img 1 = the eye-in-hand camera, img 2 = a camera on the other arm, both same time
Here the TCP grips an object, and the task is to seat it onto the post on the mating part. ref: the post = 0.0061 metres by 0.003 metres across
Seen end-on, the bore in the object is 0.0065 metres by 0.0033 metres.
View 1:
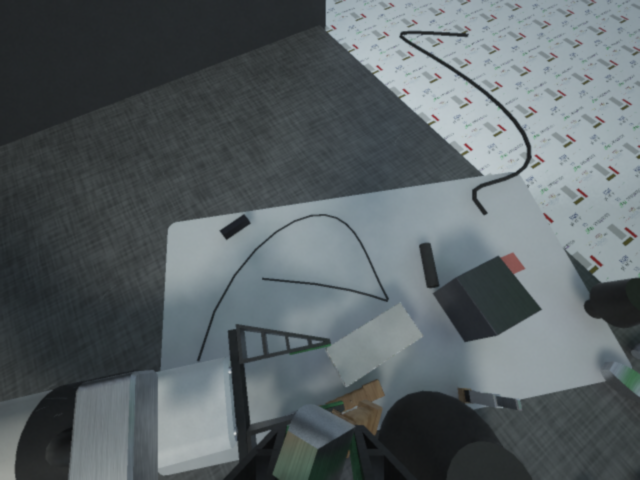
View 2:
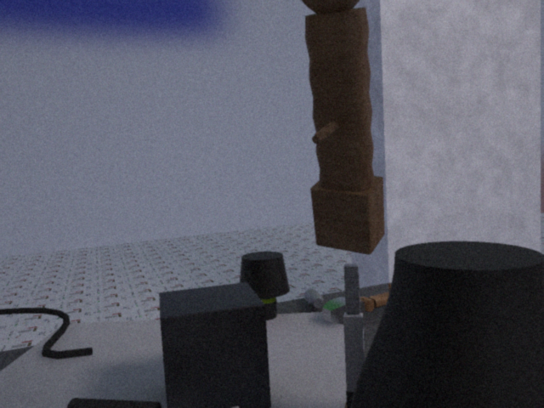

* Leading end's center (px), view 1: x=370, y=416
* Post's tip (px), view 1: x=519, y=404
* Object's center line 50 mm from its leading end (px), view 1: x=342, y=432
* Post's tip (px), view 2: x=351, y=263
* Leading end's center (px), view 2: x=350, y=239
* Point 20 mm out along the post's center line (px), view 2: x=349, y=218
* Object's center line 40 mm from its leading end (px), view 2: x=337, y=53
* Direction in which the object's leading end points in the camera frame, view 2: [0.14, 0.90, 0.42]
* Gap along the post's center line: 28 mm
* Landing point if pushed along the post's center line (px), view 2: x=355, y=359
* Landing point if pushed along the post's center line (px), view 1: x=362, y=409
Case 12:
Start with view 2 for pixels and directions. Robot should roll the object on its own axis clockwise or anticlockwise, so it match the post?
anticlockwise
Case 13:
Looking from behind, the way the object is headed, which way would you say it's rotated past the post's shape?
Clockwise.
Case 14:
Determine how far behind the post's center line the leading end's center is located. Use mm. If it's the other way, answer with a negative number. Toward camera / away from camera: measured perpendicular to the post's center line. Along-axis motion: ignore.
-95
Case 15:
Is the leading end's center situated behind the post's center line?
No
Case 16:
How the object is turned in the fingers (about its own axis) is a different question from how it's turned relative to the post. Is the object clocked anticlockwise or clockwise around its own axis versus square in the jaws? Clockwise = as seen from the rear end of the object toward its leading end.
Clockwise
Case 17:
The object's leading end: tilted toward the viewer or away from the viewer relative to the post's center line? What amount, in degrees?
Away, 20°
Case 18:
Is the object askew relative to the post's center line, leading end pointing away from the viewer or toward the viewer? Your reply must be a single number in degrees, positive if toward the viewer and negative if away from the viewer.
-20
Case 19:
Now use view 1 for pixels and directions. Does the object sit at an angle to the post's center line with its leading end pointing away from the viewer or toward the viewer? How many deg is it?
Away, 20°
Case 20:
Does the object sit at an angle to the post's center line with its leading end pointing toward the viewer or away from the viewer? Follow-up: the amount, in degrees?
Away, 20°
